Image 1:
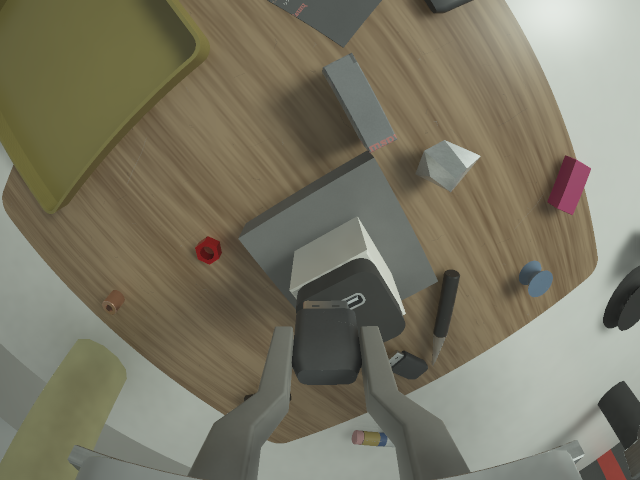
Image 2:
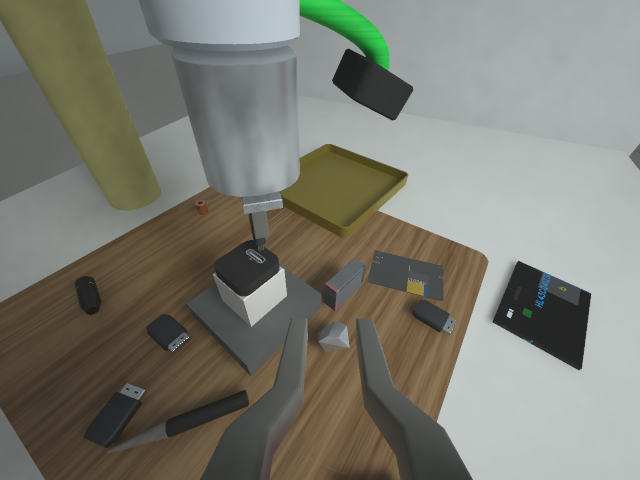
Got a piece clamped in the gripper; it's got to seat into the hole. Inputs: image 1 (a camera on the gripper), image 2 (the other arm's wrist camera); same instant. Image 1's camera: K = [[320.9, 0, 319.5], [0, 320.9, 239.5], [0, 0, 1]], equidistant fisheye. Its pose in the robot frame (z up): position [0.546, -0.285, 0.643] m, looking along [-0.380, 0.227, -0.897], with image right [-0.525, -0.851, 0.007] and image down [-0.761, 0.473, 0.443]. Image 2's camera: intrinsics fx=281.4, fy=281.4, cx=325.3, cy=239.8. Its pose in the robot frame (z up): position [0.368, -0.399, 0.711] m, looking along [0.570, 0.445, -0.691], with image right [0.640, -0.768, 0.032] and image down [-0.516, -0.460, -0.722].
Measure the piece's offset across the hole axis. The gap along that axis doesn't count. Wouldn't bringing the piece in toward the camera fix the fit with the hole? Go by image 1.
No

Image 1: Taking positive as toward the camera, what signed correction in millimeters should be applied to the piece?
-6.5 mm

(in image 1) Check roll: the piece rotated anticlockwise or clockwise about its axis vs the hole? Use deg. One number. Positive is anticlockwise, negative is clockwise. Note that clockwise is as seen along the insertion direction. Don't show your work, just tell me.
-31.7

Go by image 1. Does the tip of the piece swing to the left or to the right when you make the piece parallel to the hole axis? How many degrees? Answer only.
0.3 deg left

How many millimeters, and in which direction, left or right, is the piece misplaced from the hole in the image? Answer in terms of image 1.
7.7 mm, left
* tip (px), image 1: [325, 304]
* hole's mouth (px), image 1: [343, 306]
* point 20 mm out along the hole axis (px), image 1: [346, 336]
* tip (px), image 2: [259, 243]
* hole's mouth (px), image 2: [255, 255]
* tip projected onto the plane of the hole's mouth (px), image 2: [260, 248]
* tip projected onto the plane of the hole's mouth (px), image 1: [325, 296]
